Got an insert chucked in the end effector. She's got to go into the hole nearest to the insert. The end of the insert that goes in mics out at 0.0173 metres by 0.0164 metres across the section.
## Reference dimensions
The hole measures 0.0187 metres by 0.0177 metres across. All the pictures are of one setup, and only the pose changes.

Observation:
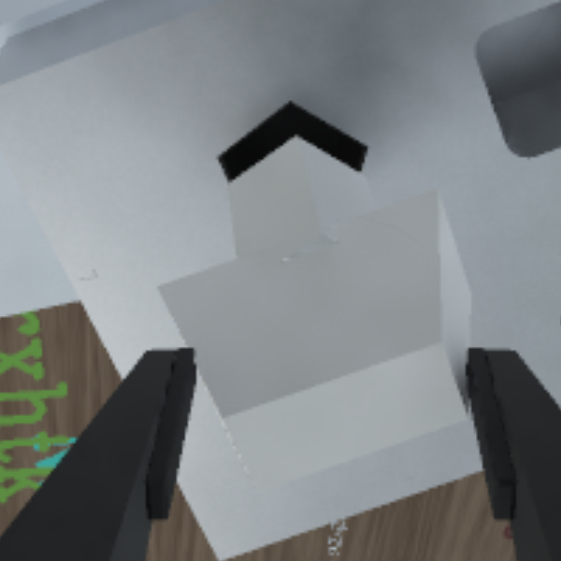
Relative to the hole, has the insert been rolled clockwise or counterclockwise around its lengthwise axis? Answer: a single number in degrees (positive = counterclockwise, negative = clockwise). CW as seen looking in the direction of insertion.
-3

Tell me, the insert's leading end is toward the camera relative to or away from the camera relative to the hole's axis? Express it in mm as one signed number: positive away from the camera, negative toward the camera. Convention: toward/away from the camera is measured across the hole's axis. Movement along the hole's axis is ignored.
0.0

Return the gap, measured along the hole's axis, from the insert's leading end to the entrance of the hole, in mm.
6.6 mm

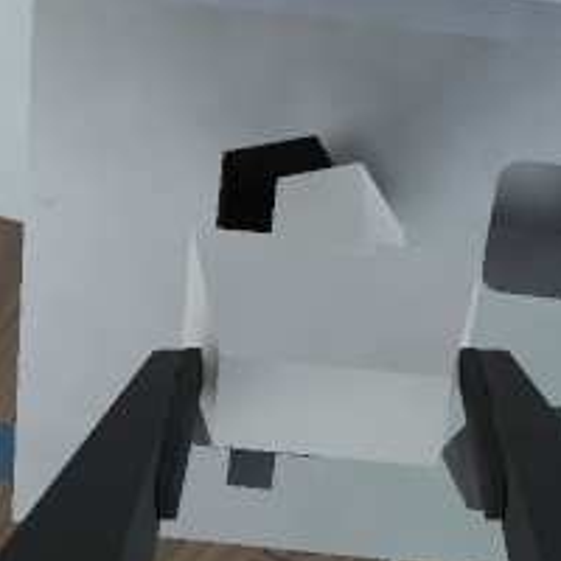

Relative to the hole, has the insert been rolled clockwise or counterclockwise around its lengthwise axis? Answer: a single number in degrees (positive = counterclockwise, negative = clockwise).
1

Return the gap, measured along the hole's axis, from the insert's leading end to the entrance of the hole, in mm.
4.5 mm

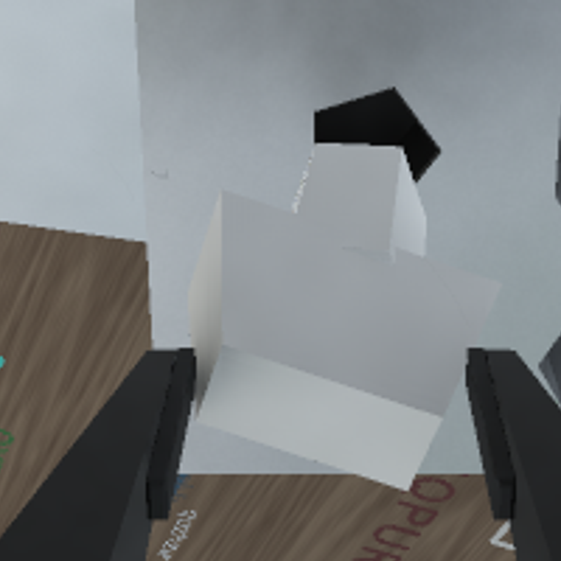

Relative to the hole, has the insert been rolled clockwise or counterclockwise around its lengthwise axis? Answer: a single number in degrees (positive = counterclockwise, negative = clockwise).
-18

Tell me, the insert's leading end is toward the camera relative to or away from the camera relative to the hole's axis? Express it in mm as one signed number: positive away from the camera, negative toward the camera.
-3.6

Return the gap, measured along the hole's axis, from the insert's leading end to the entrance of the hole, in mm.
23.7 mm

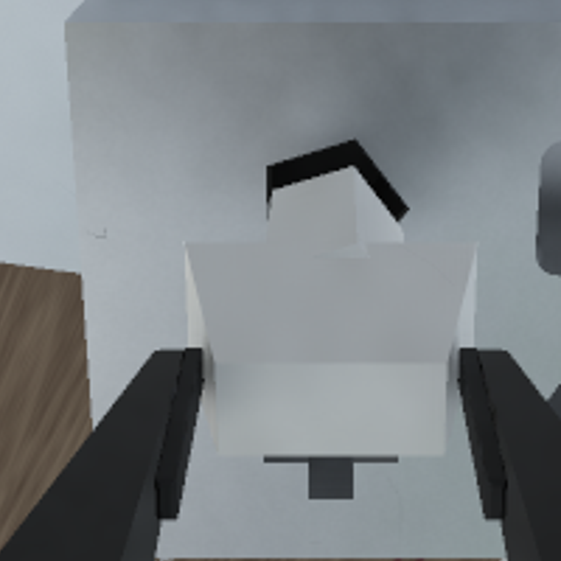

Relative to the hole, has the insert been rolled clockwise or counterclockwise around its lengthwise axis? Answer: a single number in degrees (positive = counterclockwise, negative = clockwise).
0

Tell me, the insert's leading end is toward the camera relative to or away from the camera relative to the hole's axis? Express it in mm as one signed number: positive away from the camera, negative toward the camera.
0.0

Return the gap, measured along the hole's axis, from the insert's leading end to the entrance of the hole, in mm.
5.5 mm

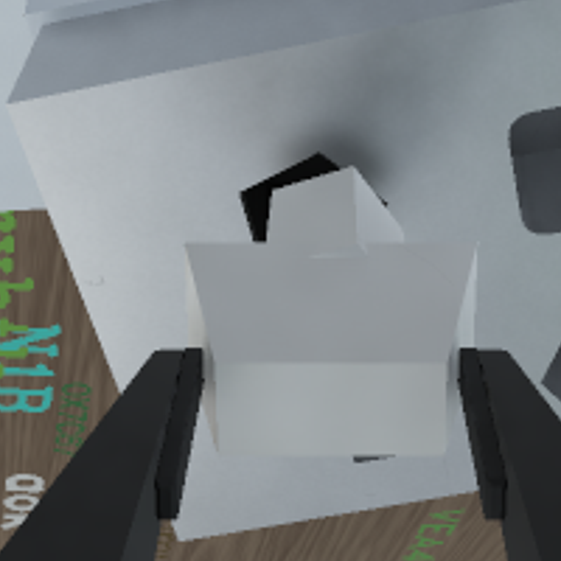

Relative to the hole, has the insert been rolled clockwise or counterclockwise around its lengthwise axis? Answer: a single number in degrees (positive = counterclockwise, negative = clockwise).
-12

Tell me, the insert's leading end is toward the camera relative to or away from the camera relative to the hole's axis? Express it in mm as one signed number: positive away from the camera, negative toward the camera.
-2.7

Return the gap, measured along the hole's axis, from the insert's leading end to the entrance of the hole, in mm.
5.8 mm

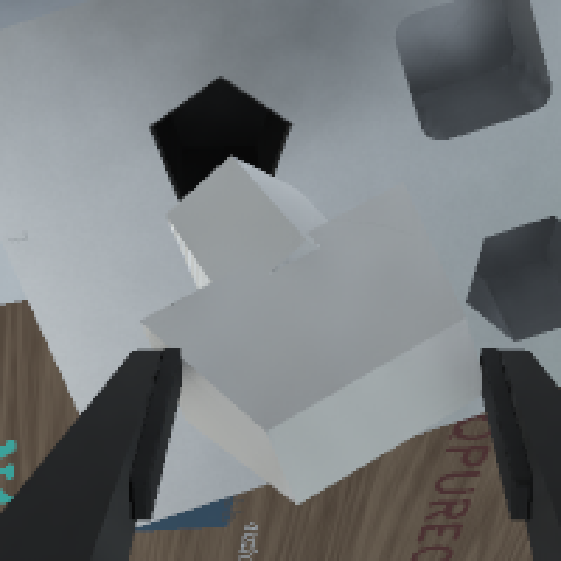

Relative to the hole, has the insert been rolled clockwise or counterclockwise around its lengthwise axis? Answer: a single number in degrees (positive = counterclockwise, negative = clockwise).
1

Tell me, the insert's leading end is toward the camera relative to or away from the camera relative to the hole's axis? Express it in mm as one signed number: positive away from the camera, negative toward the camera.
2.3

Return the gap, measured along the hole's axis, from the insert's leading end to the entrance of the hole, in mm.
19.0 mm

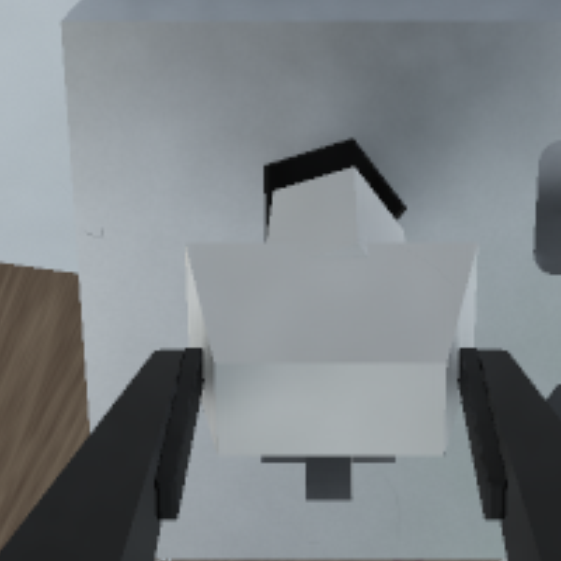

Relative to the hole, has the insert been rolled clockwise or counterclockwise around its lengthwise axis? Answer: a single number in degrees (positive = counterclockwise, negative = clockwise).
0

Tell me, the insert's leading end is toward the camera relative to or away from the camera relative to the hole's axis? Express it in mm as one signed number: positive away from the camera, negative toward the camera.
0.3

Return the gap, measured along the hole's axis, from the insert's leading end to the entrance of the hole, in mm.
5.2 mm

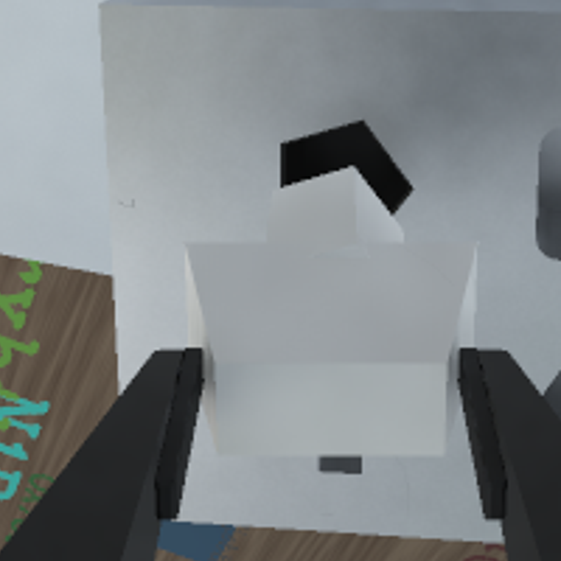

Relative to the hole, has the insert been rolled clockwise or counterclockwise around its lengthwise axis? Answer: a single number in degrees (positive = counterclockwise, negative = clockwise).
0

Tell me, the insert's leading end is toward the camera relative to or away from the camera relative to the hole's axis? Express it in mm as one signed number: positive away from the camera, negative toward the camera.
-0.1

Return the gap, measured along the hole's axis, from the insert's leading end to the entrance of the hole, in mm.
15.4 mm
